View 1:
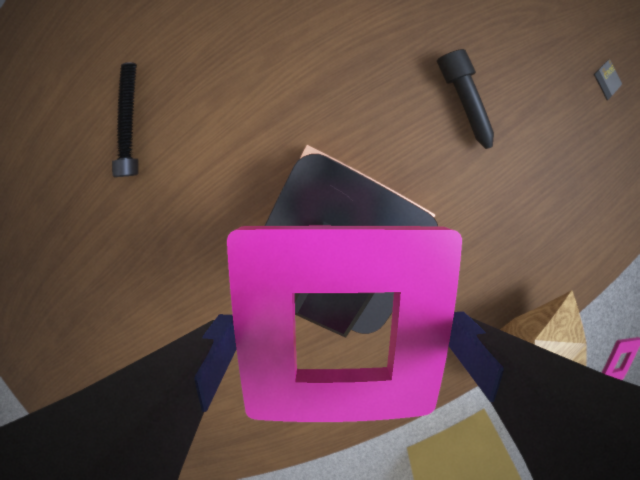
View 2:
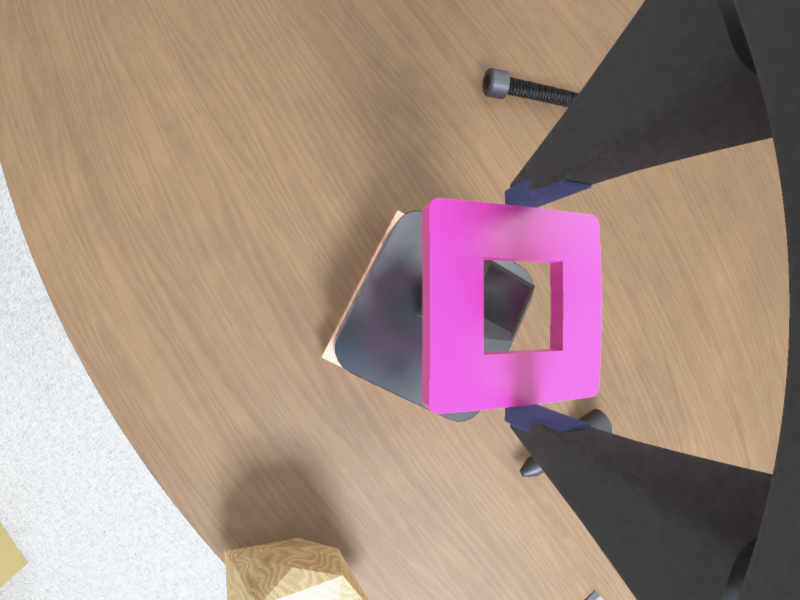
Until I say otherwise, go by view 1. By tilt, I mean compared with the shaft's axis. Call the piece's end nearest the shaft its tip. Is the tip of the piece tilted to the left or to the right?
The tip is tilted to the left.
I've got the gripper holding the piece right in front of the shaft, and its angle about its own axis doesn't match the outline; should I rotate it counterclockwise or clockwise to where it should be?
Rotate it 27° clockwise.
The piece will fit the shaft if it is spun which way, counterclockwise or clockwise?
clockwise
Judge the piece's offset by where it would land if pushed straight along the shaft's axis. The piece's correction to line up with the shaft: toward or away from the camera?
Toward
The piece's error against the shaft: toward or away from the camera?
Away
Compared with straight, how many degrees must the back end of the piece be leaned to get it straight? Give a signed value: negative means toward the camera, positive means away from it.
+4°
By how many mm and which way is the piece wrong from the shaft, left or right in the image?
3 mm right
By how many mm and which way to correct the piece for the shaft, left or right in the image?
3 mm left
